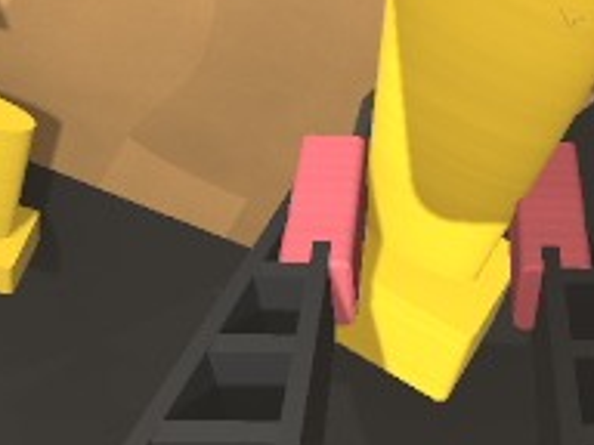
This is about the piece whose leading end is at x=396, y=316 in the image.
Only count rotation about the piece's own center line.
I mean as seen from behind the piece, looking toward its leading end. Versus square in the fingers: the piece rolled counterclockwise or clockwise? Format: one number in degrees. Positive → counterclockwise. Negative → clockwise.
-26.8
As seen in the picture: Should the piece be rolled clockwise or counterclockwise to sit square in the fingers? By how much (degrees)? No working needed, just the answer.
Counterclockwise, 26.8 degrees
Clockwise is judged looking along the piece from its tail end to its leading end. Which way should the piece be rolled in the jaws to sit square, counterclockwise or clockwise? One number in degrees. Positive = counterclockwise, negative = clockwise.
26.8
